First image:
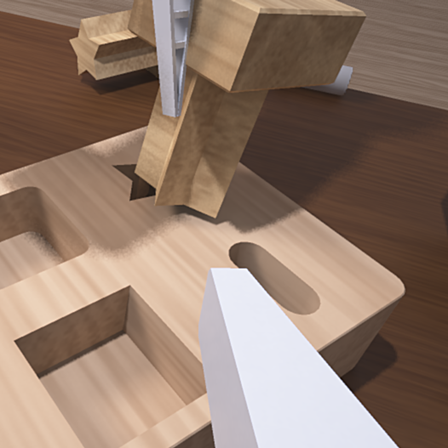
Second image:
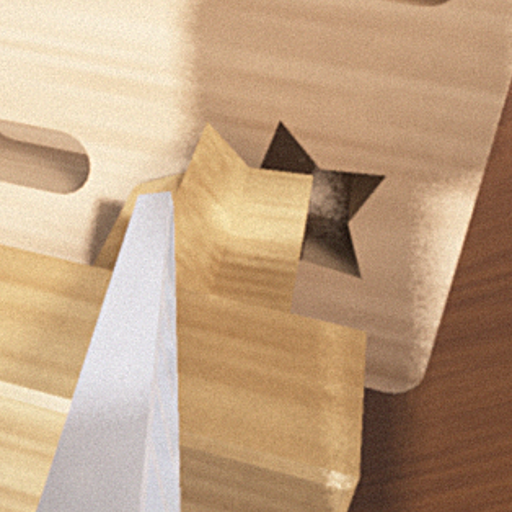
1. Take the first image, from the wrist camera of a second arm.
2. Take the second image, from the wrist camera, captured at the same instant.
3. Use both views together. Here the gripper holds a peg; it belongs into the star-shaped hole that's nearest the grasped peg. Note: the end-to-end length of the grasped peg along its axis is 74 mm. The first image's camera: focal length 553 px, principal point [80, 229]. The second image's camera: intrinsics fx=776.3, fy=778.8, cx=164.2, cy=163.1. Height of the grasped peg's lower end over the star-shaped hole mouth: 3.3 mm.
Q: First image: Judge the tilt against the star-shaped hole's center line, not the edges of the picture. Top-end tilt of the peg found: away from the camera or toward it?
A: The top end is tilted 8° away from the camera.
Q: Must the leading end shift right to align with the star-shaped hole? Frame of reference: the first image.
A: No
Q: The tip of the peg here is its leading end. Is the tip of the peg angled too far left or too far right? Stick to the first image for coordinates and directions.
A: Too far left
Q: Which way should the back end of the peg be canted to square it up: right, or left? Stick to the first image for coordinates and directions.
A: It should be canted left.
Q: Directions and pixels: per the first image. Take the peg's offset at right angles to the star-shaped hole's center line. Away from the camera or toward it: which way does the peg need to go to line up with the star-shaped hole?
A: away
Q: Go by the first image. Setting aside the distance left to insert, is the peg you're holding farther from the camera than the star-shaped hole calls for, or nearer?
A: Nearer
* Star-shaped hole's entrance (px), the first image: [157, 177]
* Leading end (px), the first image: [181, 189]
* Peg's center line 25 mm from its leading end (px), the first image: [202, 129]
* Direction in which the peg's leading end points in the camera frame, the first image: [-0.19, 0.79, 0.58]
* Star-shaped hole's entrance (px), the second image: [294, 212]
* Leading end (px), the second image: [225, 205]
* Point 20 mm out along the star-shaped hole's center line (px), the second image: [283, 259]
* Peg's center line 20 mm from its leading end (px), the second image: [205, 269]
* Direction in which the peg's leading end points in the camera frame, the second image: [0.25, -0.52, 0.82]
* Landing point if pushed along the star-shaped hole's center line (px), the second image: [228, 199]
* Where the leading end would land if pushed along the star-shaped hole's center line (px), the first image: [179, 196]
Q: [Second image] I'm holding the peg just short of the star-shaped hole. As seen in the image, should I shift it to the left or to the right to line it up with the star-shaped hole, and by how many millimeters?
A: To the right, 13.1 mm
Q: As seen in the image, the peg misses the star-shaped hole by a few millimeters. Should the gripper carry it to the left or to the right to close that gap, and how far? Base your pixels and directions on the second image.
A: To the right, 13.1 mm
